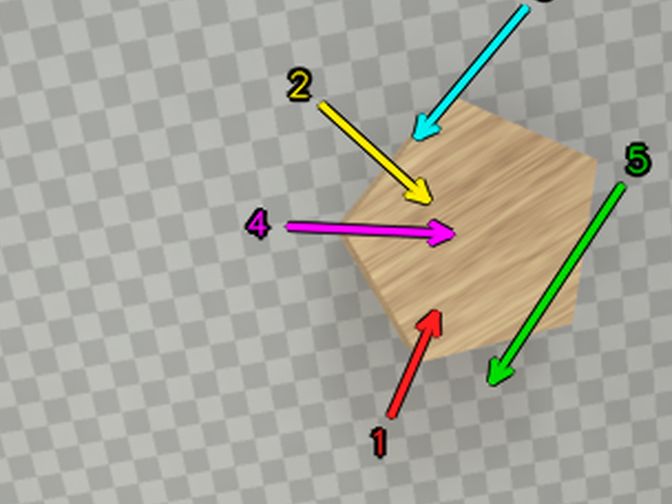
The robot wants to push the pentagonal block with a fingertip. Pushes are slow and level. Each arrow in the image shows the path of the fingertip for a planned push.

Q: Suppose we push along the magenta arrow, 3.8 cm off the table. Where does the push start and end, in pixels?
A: From [289, 226] to [449, 233]

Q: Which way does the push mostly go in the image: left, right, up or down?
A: right

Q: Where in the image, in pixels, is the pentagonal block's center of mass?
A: [462, 236]

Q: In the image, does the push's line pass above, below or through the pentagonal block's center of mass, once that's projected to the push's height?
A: Through it

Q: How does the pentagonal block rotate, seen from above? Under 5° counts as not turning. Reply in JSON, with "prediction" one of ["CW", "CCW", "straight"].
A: {"prediction": "straight"}
